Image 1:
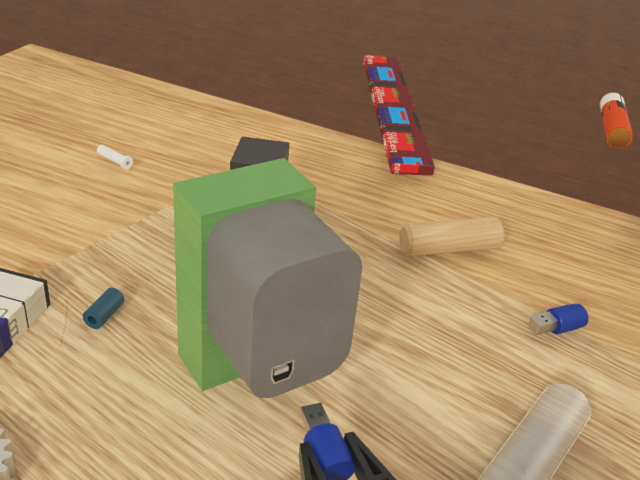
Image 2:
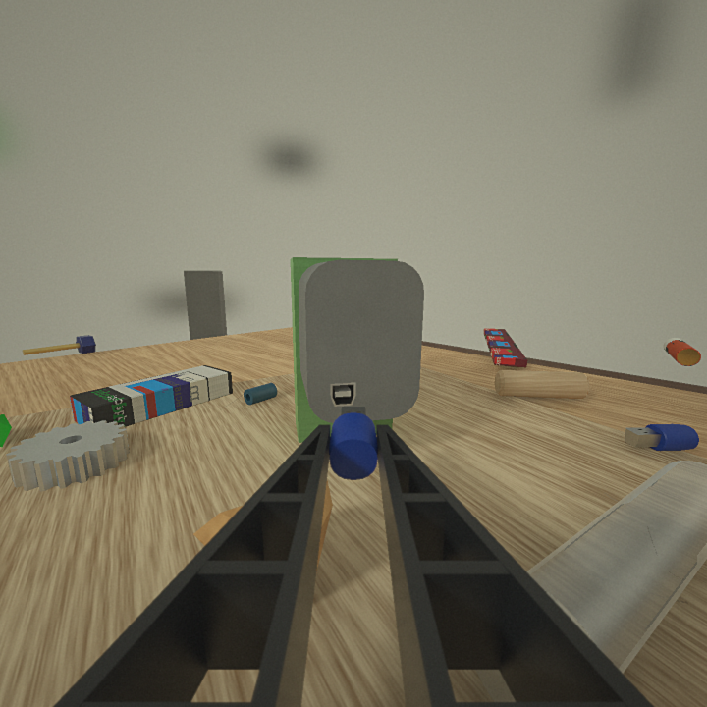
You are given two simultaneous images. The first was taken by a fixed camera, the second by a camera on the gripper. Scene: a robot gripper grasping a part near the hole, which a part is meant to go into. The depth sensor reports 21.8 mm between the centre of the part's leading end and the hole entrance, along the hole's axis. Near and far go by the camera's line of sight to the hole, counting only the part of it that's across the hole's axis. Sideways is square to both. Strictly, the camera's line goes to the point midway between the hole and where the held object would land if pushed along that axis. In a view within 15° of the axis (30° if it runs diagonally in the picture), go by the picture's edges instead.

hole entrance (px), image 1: (282, 372)
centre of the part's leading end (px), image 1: (310, 410)
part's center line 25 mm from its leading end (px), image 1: (333, 463)
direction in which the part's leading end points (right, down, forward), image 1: [-0.33, -0.55, 0.76]
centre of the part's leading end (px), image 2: (353, 416)
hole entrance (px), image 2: (343, 394)
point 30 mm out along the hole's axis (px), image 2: (360, 425)
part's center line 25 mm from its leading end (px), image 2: (353, 451)
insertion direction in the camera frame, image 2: [-0.21, -0.22, 0.95]
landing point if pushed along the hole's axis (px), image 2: (341, 395)
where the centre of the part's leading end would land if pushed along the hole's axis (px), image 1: (281, 373)
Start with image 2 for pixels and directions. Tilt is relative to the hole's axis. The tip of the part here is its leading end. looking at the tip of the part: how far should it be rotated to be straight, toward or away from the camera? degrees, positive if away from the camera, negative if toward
-6°
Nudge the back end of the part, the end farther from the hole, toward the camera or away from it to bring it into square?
Away from it
